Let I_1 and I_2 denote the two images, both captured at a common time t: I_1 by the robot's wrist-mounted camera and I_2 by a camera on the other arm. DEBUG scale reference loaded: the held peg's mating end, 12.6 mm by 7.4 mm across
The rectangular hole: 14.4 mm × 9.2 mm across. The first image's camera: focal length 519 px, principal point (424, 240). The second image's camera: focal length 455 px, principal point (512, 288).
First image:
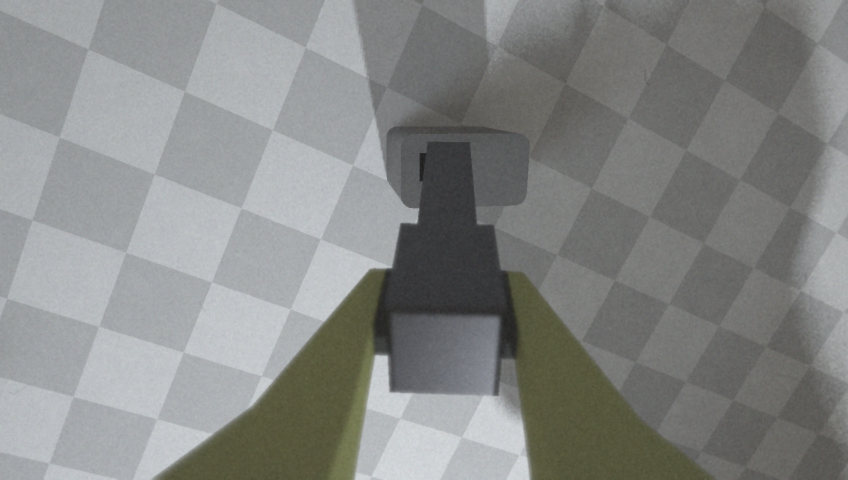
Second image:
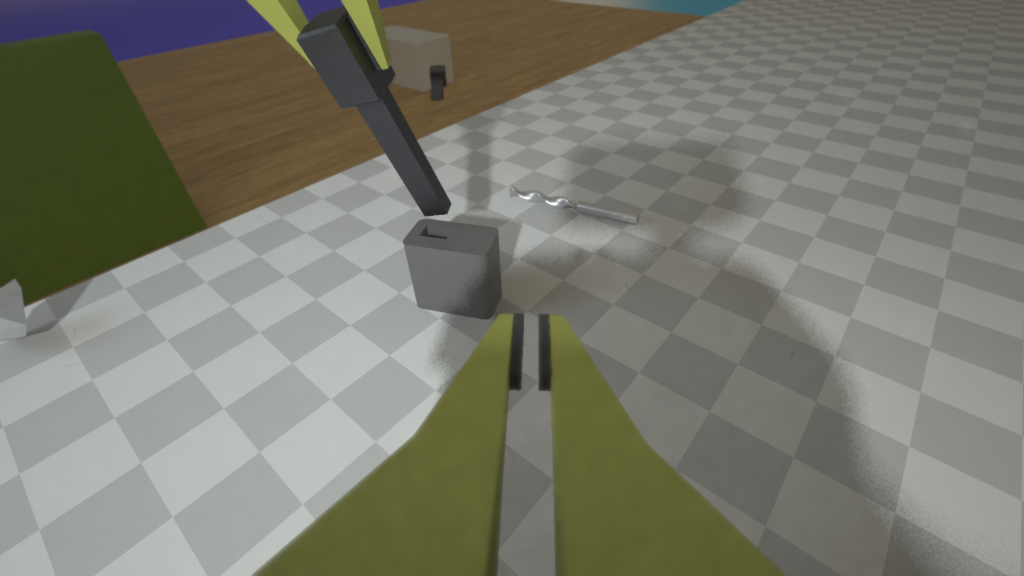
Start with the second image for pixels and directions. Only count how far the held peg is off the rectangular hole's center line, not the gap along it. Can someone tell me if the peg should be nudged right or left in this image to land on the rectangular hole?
It should be nudged left.

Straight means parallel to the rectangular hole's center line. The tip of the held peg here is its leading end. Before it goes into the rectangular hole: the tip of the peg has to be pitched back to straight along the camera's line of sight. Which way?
Toward the lens

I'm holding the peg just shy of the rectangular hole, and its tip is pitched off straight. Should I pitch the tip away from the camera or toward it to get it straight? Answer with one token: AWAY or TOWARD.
TOWARD

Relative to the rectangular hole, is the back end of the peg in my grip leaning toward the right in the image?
No

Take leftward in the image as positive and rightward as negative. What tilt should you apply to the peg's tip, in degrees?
17.8°

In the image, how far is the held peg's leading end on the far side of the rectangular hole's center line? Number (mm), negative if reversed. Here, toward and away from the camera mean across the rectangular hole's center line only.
5

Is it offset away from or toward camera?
Away

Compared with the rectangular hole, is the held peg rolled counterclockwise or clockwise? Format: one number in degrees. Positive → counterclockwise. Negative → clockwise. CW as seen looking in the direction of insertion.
1.8
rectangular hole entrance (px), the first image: (441, 167)
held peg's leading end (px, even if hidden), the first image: (448, 152)
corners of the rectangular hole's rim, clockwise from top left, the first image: (419, 152), (463, 152), (462, 180), (419, 181)
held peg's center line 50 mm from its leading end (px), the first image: (446, 230)
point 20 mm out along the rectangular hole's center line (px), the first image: (456, 176)
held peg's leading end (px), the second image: (438, 211)
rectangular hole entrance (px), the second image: (436, 232)
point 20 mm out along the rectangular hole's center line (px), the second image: (430, 195)
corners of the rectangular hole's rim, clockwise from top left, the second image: (426, 225), (453, 228), (446, 239), (419, 235)
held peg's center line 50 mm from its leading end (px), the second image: (386, 122)
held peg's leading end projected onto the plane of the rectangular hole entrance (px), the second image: (441, 226)
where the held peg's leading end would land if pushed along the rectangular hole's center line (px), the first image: (442, 149)
